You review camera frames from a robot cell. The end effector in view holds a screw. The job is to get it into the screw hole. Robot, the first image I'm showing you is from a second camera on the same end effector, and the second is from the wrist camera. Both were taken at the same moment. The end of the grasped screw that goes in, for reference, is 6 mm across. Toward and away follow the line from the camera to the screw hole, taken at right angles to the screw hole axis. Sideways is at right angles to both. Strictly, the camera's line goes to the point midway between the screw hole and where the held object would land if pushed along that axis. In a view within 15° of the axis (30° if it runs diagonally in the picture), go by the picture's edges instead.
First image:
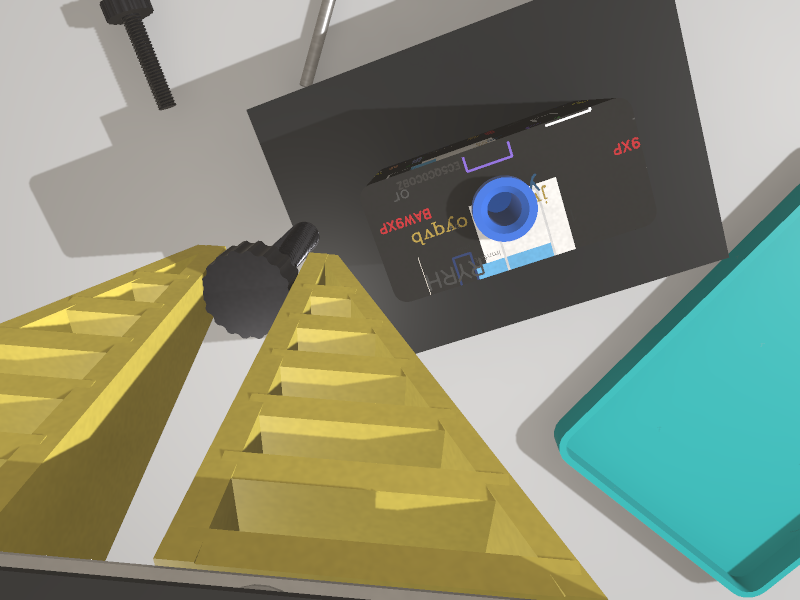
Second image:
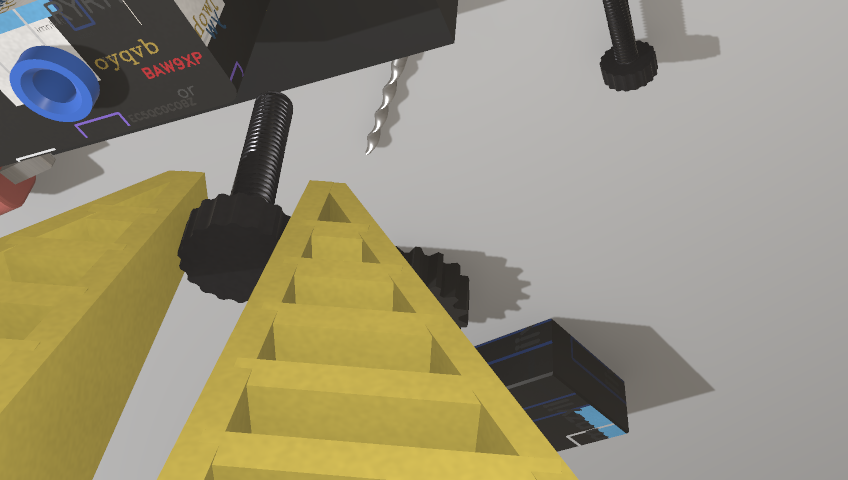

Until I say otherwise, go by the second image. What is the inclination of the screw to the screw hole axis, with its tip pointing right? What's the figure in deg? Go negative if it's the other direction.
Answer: -1.0
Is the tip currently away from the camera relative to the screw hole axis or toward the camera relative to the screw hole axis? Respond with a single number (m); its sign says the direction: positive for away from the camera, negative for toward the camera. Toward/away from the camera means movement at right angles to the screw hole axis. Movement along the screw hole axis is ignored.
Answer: -0.026
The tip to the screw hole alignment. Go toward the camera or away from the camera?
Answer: away
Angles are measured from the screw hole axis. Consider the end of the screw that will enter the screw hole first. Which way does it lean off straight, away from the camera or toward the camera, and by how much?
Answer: Away from the camera, 6.6°
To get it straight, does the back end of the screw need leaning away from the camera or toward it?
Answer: Away from the camera
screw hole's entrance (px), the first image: (505, 210)
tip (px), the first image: (305, 235)
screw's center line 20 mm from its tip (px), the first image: (274, 267)
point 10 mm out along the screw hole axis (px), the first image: (510, 218)
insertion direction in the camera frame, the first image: [0.05, -0.29, 0.96]
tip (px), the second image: (274, 105)
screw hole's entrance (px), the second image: (51, 91)
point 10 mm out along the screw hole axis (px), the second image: (27, 132)
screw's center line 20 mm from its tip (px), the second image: (254, 192)
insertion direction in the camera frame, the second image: [0.08, -0.77, 0.64]
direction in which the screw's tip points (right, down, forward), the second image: [0.00, -0.71, 0.71]
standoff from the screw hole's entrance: 0.007 m
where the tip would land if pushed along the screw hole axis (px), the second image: (283, 75)
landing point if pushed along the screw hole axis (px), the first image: (312, 228)
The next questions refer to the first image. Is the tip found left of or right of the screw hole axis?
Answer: left
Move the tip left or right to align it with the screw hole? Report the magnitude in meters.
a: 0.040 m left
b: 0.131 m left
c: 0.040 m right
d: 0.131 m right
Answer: c
